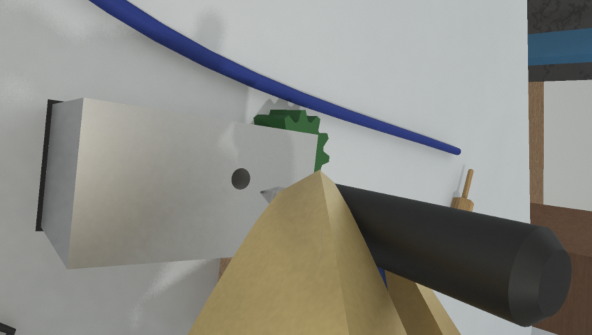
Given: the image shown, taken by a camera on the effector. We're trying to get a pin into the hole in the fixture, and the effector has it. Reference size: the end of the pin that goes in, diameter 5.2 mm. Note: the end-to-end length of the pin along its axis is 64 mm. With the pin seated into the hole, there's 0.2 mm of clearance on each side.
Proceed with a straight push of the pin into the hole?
No. Tilt the pin's back end 4° away from the camera, pivoting on its tip. Move the pin 2 mm up in the image and 1 mm away from the camera. Then guide it straight in.
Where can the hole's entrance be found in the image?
(240, 178)
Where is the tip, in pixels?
(261, 192)
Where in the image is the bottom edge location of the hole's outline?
(238, 189)
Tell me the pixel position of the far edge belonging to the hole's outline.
(249, 181)
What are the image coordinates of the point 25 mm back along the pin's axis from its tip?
(327, 212)
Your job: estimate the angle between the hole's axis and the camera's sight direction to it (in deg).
31
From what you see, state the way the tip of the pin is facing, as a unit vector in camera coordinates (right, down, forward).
[-0.56, -0.10, 0.82]
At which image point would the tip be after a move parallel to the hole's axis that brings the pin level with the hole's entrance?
(236, 186)
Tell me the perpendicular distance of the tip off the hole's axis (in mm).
2
